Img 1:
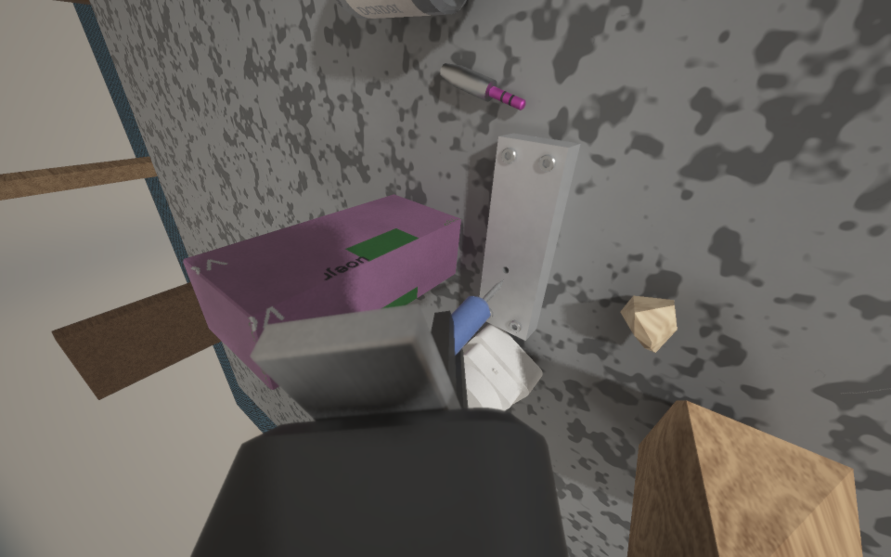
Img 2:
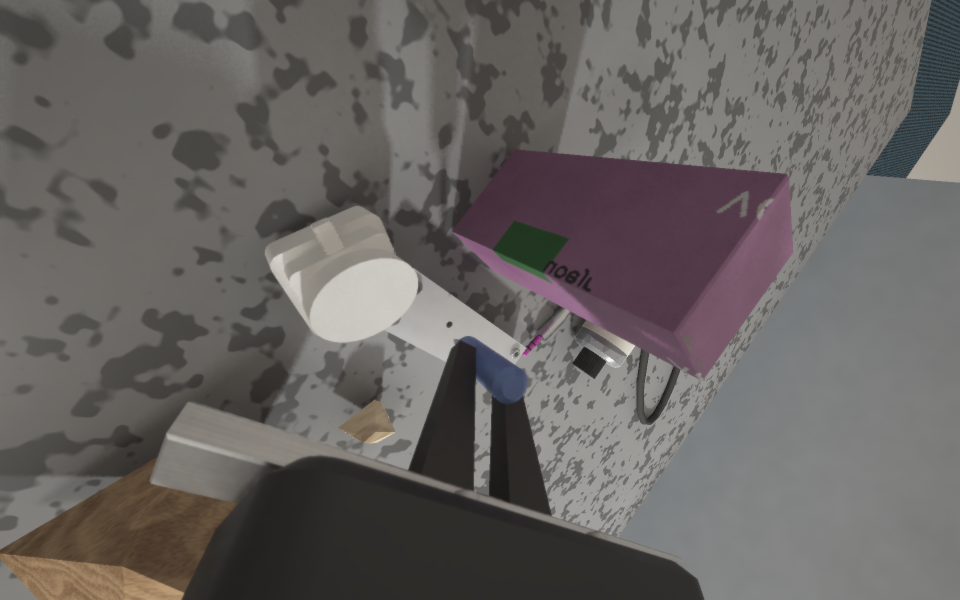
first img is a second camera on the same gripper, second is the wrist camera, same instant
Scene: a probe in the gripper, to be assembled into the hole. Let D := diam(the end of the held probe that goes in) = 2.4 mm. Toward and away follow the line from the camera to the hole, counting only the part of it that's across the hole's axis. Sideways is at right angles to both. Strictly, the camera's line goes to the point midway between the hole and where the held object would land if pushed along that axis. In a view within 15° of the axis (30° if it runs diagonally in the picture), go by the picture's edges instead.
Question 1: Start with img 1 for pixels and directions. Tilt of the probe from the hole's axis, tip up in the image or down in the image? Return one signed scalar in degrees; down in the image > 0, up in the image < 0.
-7
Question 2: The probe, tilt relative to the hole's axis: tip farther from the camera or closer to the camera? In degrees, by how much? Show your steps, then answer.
If it were straight, the probe would be seen about 39° from end-on
It's seen about 56° from end-on
Its tail end leans 56 - 39 = 17° farther from the camera, so its tip points closer to the camera
Final answer: 17° closer
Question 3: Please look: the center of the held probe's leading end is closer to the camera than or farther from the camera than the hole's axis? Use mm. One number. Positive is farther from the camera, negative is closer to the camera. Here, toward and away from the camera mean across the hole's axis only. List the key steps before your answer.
Img 1: tip at (503, 280), hole at (505, 270)
Img 2: tip at (453, 339), hole at (449, 324)
Let g be the gap along the axis, d the offset away from img 1's camera, and s the offset downward in img 1
s ≈ 2.7 mm
In img 1 it looks 3.0 mm out along the axis: 0.61 g + 0.79 d - 0.01 s = 3.0
In img 2 it looks 5.2 mm out along the axis: 0.64 g - 0.67 d - 0.38 s = 5.2
Solving: g = 7.6 mm, d = -2.0 mm
Final answer: -2.0
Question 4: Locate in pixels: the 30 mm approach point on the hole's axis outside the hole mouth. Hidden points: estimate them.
(463, 302)
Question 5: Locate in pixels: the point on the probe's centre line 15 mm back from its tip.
(480, 305)
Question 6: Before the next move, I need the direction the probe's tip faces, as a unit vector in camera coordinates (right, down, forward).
[0.65, -0.61, 0.46]
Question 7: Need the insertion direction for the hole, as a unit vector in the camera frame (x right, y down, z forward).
[0.61, -0.39, 0.69]
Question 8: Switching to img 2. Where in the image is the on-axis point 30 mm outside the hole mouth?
(490, 359)
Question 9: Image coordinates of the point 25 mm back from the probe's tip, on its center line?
(476, 357)
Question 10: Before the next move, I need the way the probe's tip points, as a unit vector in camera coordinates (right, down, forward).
[-0.37, -0.14, 0.92]
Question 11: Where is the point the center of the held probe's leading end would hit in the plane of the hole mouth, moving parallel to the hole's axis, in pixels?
(444, 331)
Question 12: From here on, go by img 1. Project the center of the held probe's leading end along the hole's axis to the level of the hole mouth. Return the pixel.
(513, 272)
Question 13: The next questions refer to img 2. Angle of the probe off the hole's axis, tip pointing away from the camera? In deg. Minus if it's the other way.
19
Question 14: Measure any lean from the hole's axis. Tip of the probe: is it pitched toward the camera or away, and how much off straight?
Away, 19°
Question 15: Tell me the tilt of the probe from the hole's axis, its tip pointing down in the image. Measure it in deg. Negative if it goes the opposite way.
2
